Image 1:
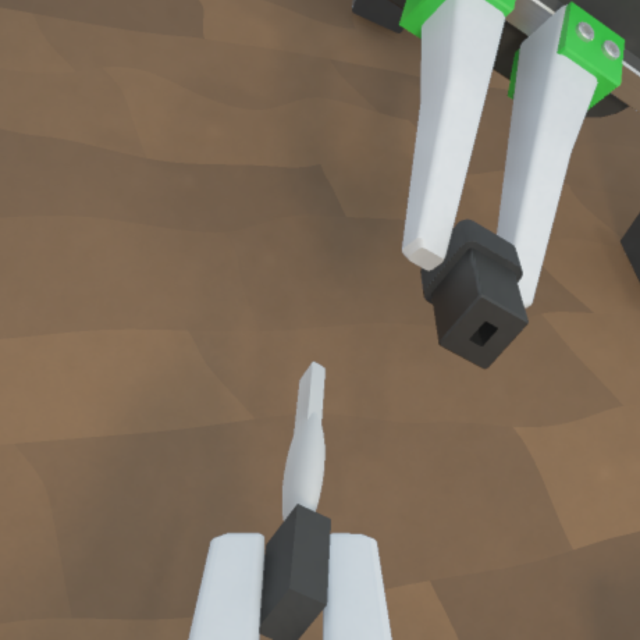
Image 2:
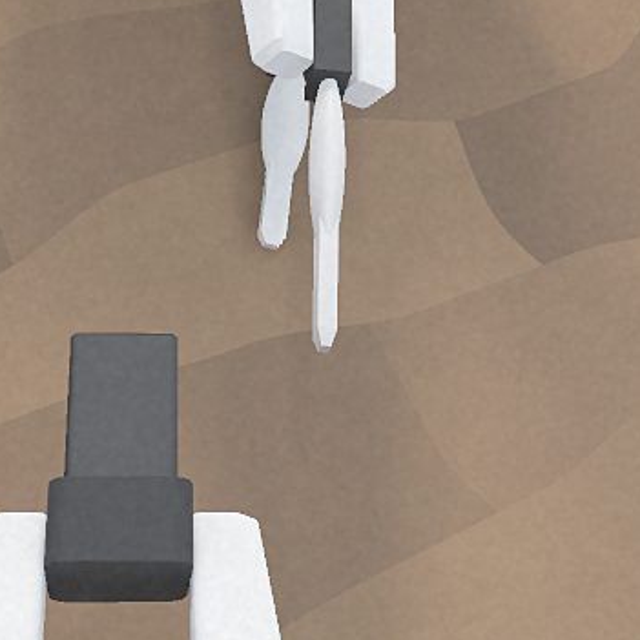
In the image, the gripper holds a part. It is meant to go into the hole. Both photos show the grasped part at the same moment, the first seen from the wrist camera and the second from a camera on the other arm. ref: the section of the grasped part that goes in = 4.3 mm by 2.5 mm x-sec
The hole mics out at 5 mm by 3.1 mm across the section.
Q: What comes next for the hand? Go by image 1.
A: Tilt the part's tail end 4° away from the viewer, pivoting on its tip. Move the part 29.7 mm to the right and 2.6 mm away from the viewer. Then guide it straight in.

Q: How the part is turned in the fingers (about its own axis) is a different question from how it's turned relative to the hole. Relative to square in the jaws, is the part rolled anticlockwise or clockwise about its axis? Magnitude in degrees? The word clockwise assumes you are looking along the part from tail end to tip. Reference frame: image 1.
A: Clockwise, 29°

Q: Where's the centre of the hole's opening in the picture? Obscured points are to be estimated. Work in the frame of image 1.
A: (483, 334)

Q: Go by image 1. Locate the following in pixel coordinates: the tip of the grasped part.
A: (313, 367)

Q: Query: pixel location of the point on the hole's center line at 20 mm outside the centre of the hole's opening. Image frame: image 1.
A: (499, 408)

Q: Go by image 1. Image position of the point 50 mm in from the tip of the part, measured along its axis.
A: (292, 598)

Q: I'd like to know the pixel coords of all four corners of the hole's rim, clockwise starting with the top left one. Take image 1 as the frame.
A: (485, 320), (499, 328), (482, 347), (468, 339)

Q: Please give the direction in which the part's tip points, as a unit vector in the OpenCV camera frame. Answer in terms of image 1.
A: [-0.03, -0.45, 0.89]

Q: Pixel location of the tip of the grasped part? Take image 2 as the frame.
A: (324, 349)

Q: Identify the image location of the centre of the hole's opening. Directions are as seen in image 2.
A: (124, 356)

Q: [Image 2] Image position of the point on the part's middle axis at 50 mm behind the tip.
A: (328, 18)

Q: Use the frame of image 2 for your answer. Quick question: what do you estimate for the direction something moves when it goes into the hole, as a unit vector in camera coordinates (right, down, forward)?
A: [0.03, 0.85, -0.52]

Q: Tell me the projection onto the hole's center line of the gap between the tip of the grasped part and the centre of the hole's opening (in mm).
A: 8.3 mm

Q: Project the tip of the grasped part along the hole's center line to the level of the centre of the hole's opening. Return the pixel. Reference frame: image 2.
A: (328, 413)

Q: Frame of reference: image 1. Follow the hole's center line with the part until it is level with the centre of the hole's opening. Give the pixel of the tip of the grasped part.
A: (314, 338)

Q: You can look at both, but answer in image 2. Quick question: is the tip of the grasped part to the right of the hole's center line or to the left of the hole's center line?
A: Right

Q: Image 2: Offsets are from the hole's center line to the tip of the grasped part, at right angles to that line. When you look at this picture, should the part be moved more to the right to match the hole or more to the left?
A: left
